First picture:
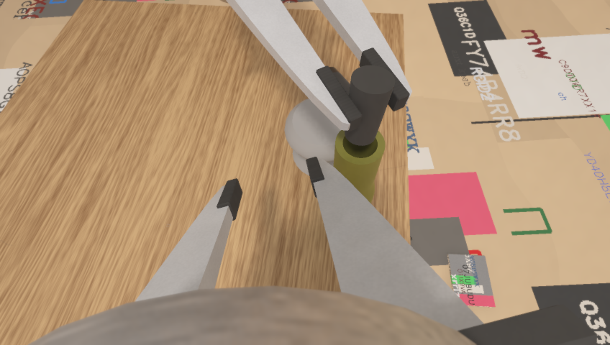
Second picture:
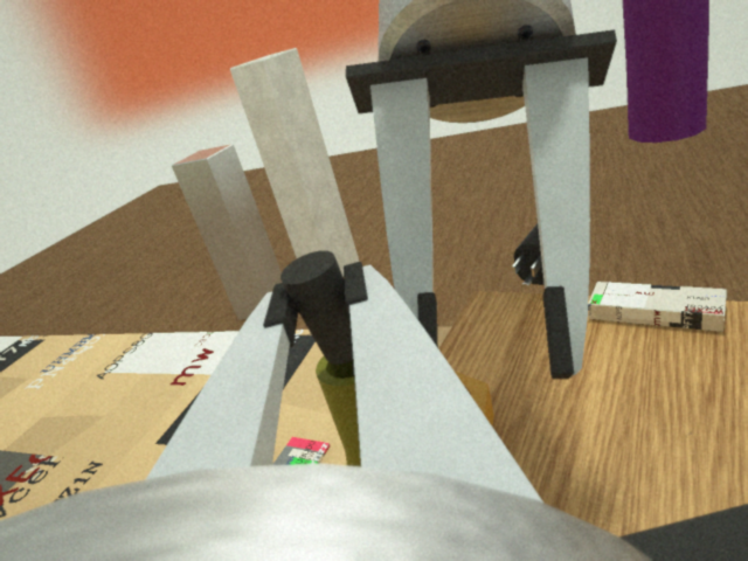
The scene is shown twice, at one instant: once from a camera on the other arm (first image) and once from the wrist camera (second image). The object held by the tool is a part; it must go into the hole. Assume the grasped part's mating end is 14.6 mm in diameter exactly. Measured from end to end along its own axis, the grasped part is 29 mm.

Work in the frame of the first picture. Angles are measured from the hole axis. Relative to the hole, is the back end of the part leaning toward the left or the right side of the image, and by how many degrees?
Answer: Toward the right side, 2 degrees

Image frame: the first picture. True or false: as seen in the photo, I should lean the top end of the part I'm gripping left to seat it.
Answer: True

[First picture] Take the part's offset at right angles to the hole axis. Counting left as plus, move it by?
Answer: -0.8 mm

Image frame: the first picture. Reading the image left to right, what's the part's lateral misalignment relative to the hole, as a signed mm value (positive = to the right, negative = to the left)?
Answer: -0.8 mm

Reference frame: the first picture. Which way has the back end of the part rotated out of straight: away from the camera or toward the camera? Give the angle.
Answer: Away from the camera, 6°

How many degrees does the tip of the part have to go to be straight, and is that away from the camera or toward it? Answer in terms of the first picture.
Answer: 6°, away from the camera

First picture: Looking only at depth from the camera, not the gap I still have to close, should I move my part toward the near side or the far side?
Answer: Toward the near side.

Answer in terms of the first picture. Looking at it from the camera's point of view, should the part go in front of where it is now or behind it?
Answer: front

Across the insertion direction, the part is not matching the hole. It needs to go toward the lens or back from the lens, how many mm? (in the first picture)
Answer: Toward the lens, 0.9 mm.
